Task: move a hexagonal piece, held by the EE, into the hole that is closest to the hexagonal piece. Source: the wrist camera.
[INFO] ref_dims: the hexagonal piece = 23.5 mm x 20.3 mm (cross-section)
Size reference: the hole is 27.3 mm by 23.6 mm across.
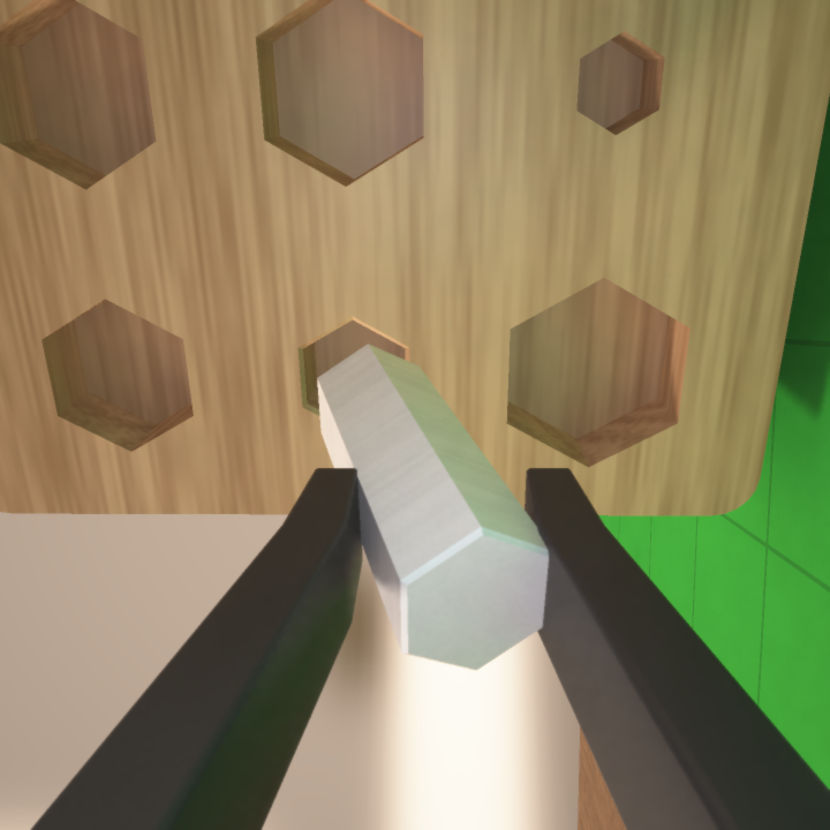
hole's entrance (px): x=354, y=377
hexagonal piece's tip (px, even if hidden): x=369, y=397
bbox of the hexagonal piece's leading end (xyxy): [320, 348, 415, 443]
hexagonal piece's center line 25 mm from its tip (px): x=401, y=457
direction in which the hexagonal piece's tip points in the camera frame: [-0.27, -0.43, 0.86]
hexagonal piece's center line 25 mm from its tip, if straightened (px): x=356, y=451
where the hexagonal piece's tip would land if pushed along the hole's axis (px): x=378, y=357

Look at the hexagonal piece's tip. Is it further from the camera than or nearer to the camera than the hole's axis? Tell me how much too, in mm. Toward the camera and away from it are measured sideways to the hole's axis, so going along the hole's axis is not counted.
nearer, 6.4 mm

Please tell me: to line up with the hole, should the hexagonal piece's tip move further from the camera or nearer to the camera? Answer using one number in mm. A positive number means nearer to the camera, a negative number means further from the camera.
-6.4

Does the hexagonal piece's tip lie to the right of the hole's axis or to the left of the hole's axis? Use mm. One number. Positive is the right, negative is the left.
4.1

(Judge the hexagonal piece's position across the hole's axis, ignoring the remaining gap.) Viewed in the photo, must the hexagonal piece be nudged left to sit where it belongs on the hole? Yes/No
Yes

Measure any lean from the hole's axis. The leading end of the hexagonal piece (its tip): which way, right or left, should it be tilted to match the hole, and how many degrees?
Right, 18°
